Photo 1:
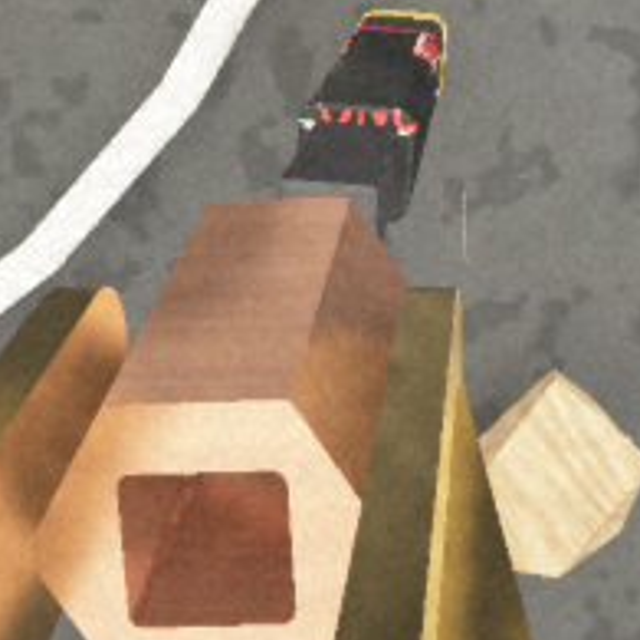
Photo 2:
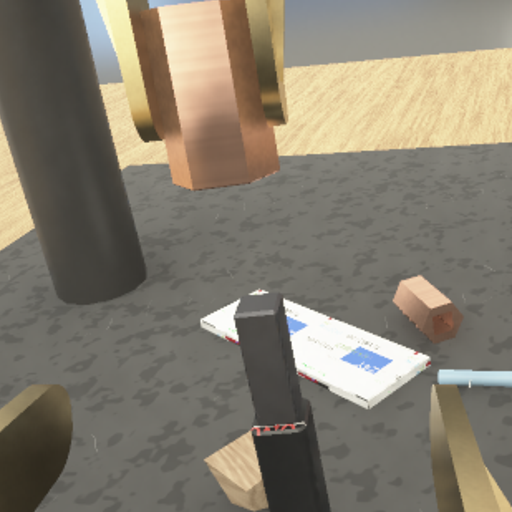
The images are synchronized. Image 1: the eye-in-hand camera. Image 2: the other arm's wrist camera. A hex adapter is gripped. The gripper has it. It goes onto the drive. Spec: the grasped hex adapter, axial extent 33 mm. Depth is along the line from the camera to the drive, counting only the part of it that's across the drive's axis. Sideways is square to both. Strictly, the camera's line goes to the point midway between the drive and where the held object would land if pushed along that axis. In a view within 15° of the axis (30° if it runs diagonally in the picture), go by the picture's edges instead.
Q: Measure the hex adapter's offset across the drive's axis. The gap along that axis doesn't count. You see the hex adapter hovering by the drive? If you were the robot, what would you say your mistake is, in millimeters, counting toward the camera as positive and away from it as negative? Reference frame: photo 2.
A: +1.6 mm

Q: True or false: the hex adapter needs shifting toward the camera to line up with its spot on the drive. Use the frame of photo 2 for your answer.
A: False

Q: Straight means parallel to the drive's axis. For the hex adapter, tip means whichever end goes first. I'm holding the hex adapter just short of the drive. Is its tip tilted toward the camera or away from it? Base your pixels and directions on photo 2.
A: Toward the camera.

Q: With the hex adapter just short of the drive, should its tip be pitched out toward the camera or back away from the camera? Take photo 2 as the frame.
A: Back away from the camera

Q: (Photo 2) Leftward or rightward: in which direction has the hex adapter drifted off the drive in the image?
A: Leftward

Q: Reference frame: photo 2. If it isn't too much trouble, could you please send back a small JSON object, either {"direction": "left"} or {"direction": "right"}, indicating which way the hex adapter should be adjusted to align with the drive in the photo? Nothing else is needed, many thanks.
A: {"direction": "right"}

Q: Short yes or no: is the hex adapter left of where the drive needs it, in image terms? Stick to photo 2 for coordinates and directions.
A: Yes

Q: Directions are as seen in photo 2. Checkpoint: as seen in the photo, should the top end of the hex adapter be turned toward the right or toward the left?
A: left

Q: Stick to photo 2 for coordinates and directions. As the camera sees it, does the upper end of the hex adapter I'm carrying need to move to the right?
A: No
